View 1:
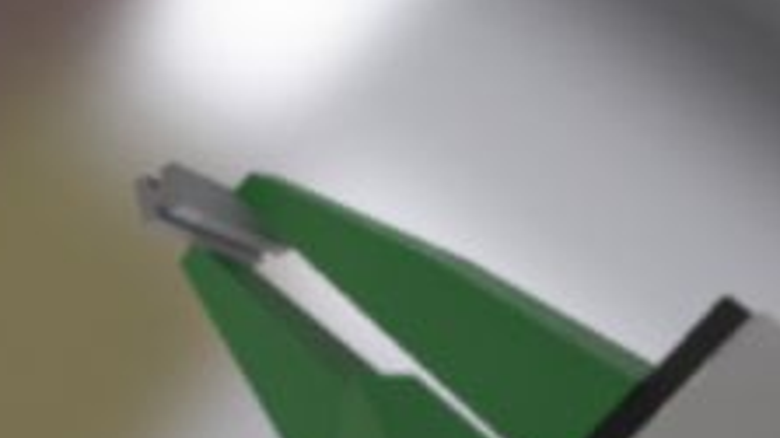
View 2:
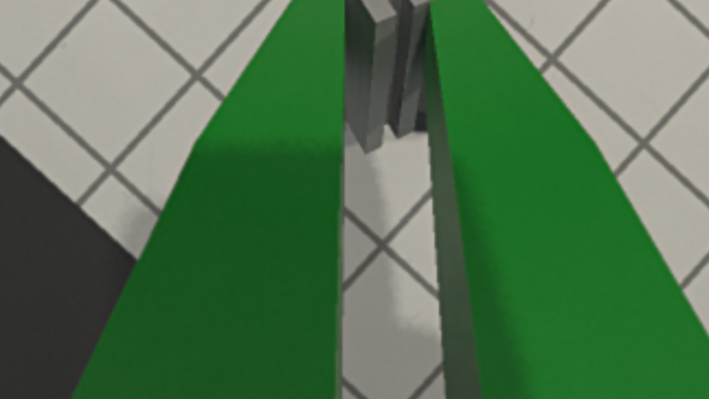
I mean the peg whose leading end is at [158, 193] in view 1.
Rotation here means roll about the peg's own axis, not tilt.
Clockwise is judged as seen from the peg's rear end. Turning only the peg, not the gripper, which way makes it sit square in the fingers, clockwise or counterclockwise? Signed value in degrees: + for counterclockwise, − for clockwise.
-28
